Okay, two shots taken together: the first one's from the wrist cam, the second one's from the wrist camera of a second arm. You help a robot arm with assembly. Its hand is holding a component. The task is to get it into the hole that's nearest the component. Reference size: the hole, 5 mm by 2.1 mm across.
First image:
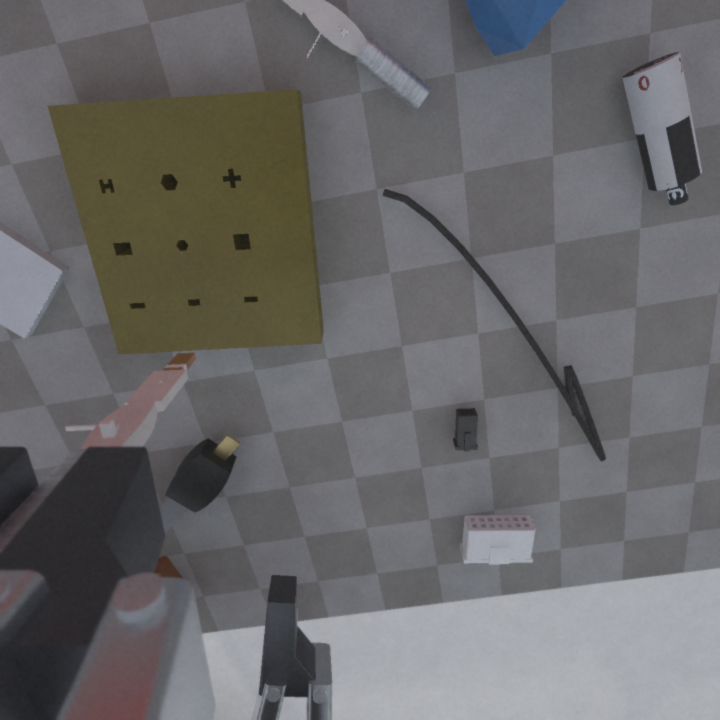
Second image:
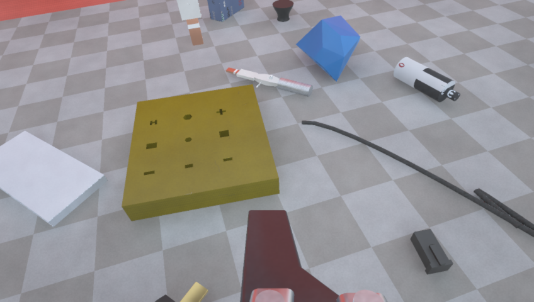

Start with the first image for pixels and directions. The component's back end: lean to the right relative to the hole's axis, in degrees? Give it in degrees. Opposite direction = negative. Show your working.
Tip at x=187, y=355
30 mm back along its center line: x=137, y=415
If it were straight, that would be at x=141, y=418
The difference has a component of 3.9 px to the left
At about 4.96 px/mm, that's 3.9 / 4.96 = 0.8 mm
Its back end leans asin(0.8 / 30) = 2° that way, so its tip points to the right
So: -2

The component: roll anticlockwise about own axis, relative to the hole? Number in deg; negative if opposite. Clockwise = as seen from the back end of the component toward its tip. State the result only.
0

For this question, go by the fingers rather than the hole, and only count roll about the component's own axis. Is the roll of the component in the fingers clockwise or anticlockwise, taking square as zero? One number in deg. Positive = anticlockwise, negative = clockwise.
4

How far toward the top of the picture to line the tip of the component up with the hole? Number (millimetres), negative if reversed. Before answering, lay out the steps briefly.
Tip at x=187, y=355, hole at x=250, y=299
Gap along the axis ≈ 65.6 mm
Pushed straight in, it lands at x=241, y=281
Its miss has a component of 17.9 px toward the top of the picture
Scale that way ≈ 2.58 px/mm
Offset = 17.9 / 2.58 = 6.9 mm
So: -6.9

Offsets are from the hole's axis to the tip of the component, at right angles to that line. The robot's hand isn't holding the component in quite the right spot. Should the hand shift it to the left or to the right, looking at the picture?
It should shift it to the right.

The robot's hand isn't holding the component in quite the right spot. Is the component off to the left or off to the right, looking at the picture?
It's off to the left.
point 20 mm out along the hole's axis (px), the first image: x=239, y=318
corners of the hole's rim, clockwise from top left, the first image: x=243, y=297, x=257, y=296, x=257, y=301, x=244, y=302
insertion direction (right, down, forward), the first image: [0.00, -0.43, 0.90]
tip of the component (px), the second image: x=198, y=44
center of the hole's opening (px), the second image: x=227, y=159
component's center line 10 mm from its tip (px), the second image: x=192, y=20
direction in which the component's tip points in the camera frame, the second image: [0.08, 0.70, 0.71]
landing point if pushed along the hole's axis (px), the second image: x=222, y=151

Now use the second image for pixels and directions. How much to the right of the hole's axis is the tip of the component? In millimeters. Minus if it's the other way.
-2.2

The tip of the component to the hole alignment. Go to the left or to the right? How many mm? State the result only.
right, 2.2 mm
